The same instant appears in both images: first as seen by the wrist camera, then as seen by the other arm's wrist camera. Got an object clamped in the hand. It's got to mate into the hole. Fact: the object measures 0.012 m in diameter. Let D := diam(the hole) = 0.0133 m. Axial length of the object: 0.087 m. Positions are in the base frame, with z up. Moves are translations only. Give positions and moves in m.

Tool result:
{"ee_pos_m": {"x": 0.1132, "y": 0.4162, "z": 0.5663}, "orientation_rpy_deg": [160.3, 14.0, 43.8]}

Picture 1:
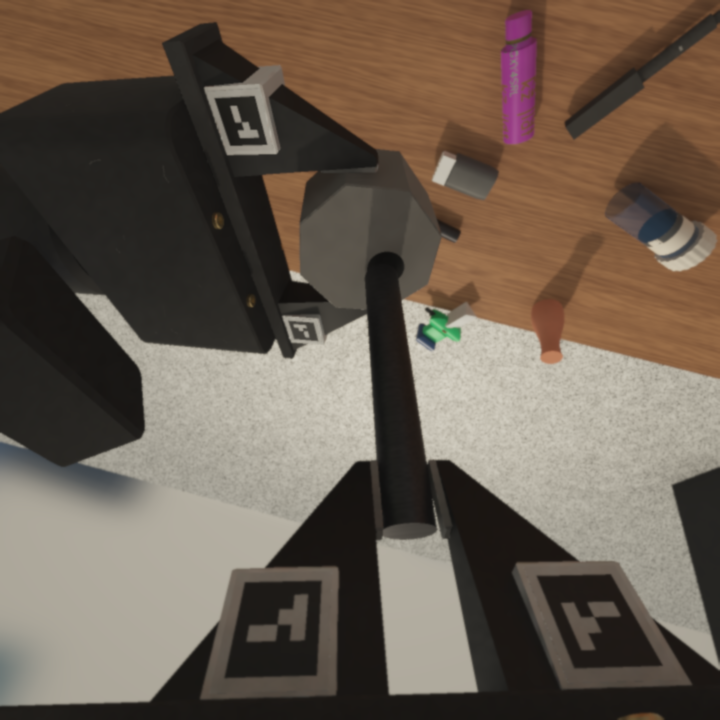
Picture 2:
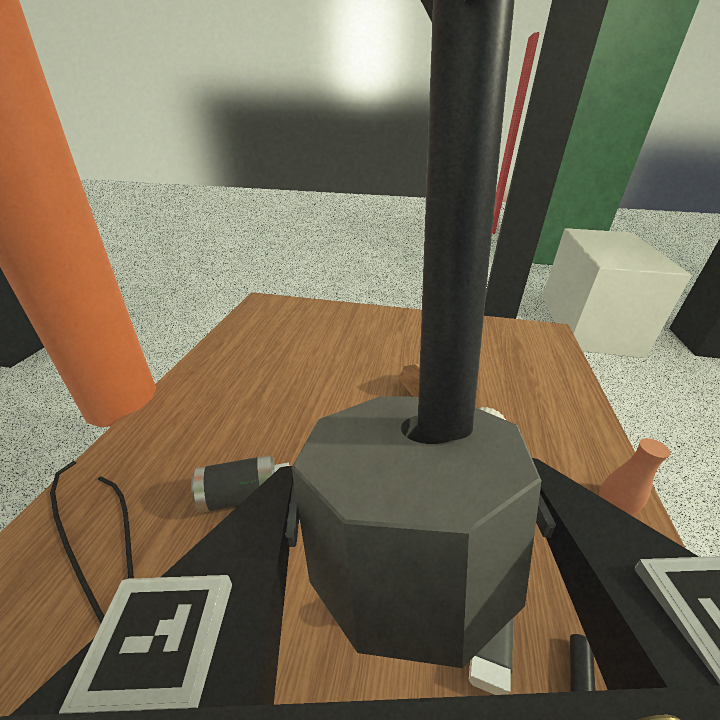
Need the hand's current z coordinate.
0.5663
